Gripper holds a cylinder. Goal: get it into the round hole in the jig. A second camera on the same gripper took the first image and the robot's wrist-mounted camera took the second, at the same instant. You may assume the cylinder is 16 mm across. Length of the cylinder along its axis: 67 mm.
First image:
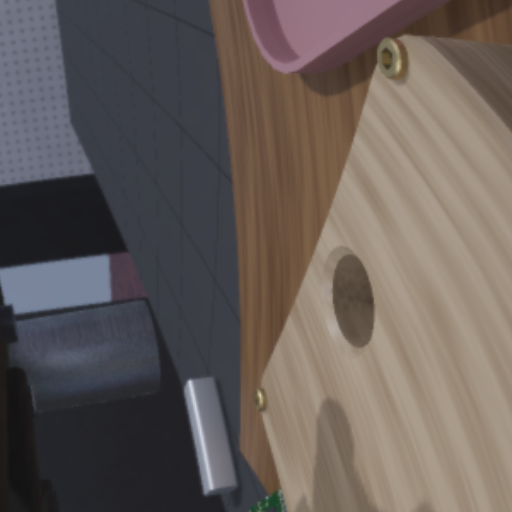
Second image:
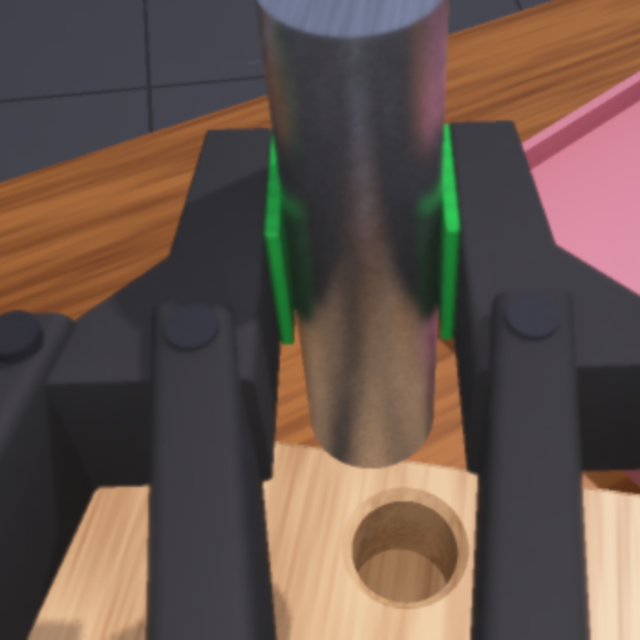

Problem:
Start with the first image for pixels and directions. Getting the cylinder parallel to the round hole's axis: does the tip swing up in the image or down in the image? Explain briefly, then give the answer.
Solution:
Tip at (150, 346)
20 mm back along its center line: (35, 365)
If it were straight, that would be at (35, 361)
The difference has a component of 4.2 px down in the image
At about 5.84 px/mm, that's 4.2 / 5.84 = 0.7 mm
Its tail end leans asin(0.7 / 20) = 2° that way, so its tip points up in the image
Answer: down
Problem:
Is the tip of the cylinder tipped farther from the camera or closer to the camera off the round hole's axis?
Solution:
closer
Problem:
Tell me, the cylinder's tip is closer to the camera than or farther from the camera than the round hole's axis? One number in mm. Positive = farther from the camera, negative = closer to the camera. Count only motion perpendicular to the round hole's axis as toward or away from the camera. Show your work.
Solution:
The first image: tip at (150, 346), round hole at (346, 302)
The second image: tip at (372, 412), round hole at (405, 545)
Let g be the gap along the axis, d the offset away from the first image's camera, and s the offset downward in the first image
s ≈ 3.0 mm
In the first image it looks 34.1 mm out along the axis: 0.88 g + 0.48 d - 0.01 s = 34.1
In the second image it looks -6.1 mm across the axis (right is positive): -0.83 d - 0.56 s = -6.1
Solving: g = 35.9 mm, d = 5.3 mm
Answer: 5.3
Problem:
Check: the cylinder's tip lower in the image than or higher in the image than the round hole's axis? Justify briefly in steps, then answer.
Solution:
Tip at (150, 346), round hole at (346, 302)
Gap along the axis ≈ 36.0 mm
Pushed straight in, it lands at (335, 320)
Its miss has a component of 16.8 px down in the image
Scale that way ≈ 5.62 px/mm
Offset = 16.8 / 5.62 = 3.0 mm
Answer: lower
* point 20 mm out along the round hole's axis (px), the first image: (244, 315)
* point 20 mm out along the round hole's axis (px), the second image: (412, 482)
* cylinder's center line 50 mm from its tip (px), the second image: (358, 126)
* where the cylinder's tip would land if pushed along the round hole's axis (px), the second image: (366, 537)
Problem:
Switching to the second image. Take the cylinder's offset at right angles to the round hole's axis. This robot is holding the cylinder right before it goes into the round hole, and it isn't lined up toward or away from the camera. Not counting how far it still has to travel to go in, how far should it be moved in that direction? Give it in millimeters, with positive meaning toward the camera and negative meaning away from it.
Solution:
+0.8 mm
